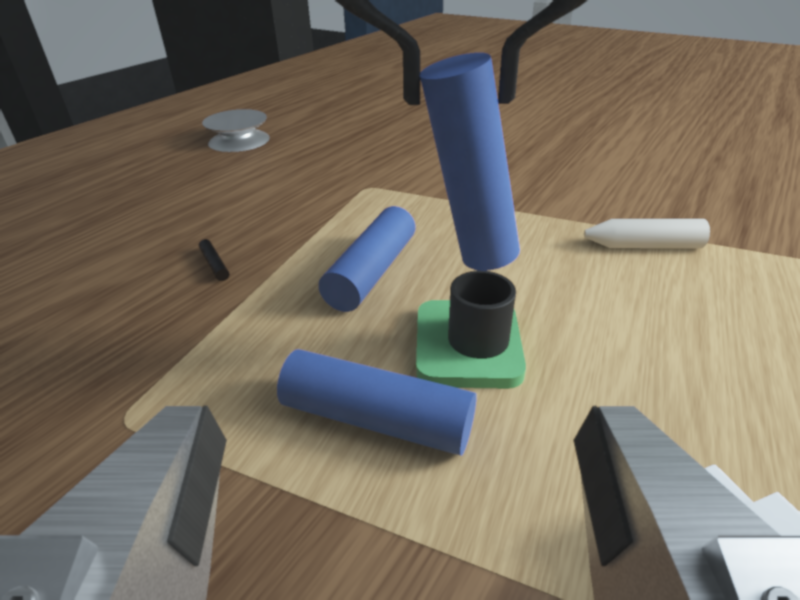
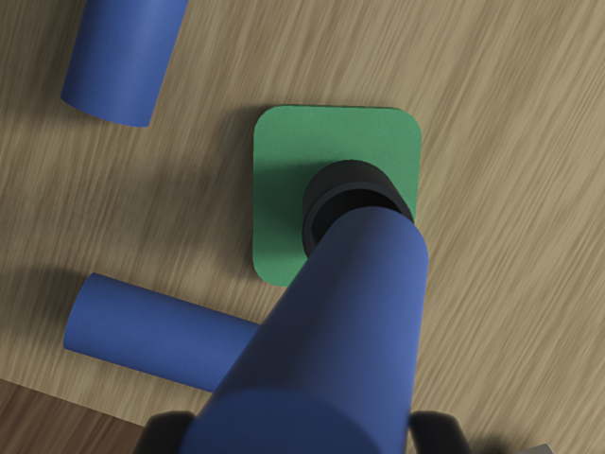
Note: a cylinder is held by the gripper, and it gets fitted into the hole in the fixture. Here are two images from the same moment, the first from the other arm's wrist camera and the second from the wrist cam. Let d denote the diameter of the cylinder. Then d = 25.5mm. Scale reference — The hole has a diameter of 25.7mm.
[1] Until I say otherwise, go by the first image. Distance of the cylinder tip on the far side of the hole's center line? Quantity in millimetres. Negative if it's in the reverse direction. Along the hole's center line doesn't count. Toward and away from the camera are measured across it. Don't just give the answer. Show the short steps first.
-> The first image: tip at [490, 253], hole at [483, 288]
The second image: tip at [373, 258], hole at [358, 235]
Let g be the gap along the axis, d the offset away from the first image's camera, and s the offset to the right in the first image
s ≈ 1.8 mm
In the first image it looks 15.4 mm out along the axis: 0.81 g + 0.58 d = 15.4
In the second image it looks 6.2 mm out along the axis: 0.31 g - 0.85 d + 0.43 s = 6.2
Solving: g = 18.7 mm, d = 0.4 mm
Answer: +0.4

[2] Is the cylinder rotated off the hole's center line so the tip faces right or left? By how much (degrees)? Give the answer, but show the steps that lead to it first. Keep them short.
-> Tip at [490, 253]
50 mm back along its center line: [470, 146]
If it were straight, that would be at [501, 142]
The difference has a component of 30.6 px left
At about 2.63 px/mm, that's 30.6 / 2.63 = 11.6 mm
Its tail end leans asin(11.6 / 50) = 13° that way, so its tip points right
Answer: 13° right
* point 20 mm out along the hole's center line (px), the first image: [486, 251]
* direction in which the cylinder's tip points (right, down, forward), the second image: [0.24, -0.27, 0.93]
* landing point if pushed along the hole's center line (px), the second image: [365, 235]
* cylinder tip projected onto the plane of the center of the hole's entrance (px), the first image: [487, 288]

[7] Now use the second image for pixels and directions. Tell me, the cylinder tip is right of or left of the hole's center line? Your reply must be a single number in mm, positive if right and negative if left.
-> +1.8

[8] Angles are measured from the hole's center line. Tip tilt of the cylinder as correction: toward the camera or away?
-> As correction, the tip should be tilted 4° toward the camera.

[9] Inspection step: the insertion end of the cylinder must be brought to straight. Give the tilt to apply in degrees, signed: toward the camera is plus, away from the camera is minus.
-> 4°

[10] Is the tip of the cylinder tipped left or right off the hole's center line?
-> right

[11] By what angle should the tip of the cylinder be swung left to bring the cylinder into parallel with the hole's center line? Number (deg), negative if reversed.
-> +13
